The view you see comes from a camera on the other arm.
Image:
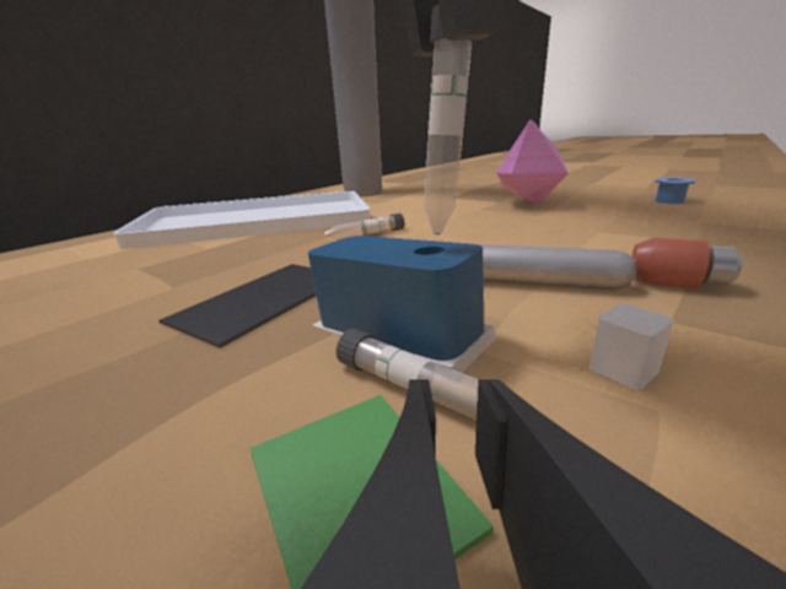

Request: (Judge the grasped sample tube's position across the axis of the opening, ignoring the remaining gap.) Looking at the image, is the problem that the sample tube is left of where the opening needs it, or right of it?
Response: It's right of it.
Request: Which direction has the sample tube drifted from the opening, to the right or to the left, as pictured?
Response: It has drifted to the right.
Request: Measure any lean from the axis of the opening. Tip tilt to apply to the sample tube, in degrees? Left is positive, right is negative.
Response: -8.3°
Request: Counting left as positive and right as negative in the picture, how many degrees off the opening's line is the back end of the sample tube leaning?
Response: -8.3°
